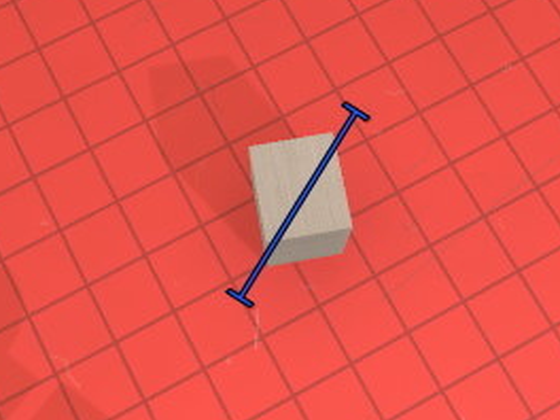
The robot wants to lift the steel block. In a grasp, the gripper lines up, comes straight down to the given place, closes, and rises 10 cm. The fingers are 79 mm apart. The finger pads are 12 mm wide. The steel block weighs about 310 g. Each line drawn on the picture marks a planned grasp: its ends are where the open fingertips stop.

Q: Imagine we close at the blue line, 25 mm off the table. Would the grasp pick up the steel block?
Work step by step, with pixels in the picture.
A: Open fingertips: (240, 298) and (355, 111)
Way in: clear.
The fingers overlap it by 16 mm from their tips.
Width at the pads: 43 mm
Once gripped, the pads press on it head-on.
Weight: about 310 g
Center of mass: (298, 203), 1 mm horizontally from the middle of where it's gripped
The pads can hold that.
Answer: Yes.
